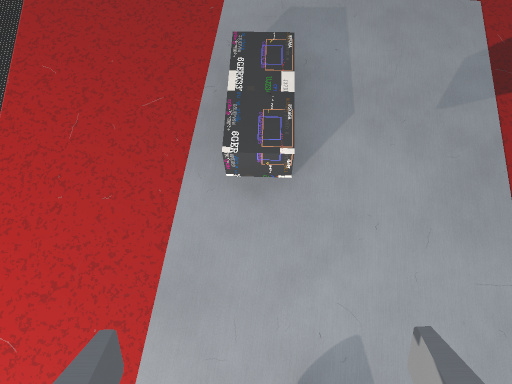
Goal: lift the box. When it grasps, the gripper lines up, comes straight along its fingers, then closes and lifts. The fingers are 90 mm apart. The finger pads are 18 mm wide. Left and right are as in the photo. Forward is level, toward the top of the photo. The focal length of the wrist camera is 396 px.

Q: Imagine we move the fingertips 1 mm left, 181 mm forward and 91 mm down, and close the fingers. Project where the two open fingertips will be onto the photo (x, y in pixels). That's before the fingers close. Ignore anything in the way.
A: (197, 84) and (324, 81)

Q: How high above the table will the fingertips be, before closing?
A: 20 mm

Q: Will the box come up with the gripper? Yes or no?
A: Yes

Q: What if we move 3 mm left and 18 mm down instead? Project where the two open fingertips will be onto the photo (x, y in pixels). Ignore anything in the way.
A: (129, 351) and (385, 349)

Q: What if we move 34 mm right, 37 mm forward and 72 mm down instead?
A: (242, 280) and (418, 277)
